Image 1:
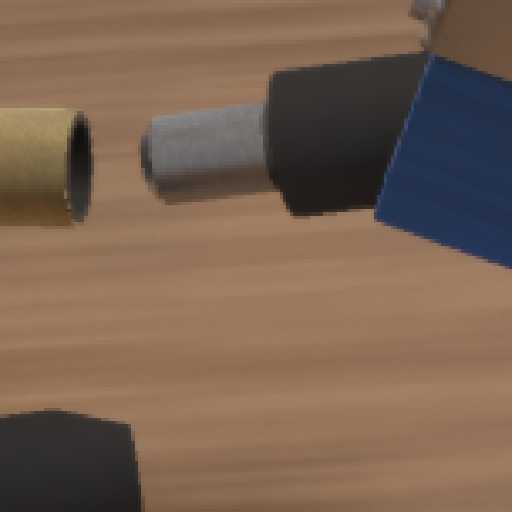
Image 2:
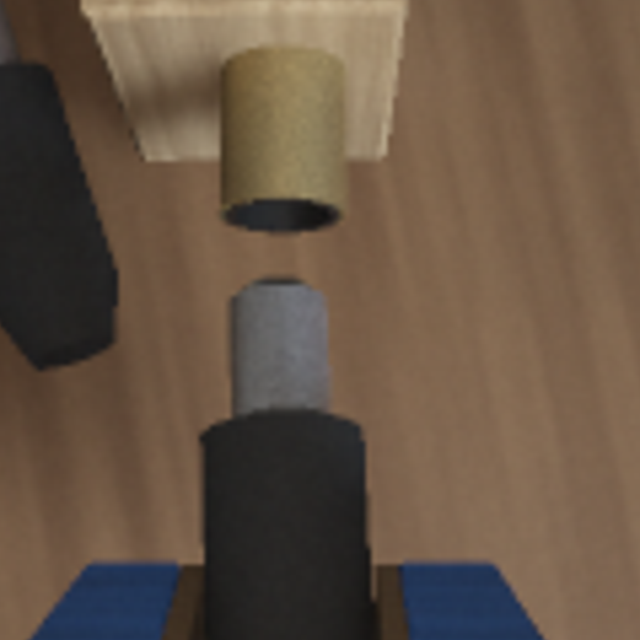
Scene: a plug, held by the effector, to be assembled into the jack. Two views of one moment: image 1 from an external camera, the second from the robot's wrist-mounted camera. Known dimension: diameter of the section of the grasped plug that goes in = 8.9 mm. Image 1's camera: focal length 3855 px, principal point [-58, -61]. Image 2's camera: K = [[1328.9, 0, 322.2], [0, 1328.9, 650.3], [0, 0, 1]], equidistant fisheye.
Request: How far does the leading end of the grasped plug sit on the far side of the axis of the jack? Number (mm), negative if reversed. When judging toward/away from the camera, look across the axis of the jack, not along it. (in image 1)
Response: -0.9
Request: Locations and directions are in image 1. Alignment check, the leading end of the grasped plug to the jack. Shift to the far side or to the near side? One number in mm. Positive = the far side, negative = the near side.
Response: 0.9
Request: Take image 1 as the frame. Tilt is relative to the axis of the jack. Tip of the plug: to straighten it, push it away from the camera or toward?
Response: Toward
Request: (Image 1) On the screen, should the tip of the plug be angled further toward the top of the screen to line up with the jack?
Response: Yes
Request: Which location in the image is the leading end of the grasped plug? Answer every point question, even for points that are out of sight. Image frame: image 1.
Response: [149, 162]
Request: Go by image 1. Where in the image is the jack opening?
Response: [79, 168]
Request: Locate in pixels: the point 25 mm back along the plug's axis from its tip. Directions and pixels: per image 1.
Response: [396, 129]
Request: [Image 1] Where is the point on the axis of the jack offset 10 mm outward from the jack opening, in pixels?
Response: [177, 170]
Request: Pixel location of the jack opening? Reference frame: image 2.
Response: [282, 216]
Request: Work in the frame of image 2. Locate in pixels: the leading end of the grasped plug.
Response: [276, 289]
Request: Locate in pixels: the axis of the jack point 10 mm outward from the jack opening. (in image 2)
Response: [282, 319]
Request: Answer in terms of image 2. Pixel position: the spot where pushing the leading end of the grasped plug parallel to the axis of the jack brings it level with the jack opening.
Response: [277, 213]
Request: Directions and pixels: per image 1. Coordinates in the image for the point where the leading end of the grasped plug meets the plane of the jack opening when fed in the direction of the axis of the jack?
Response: [77, 161]
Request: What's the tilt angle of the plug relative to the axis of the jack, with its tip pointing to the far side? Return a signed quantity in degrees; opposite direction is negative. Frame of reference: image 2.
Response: 8
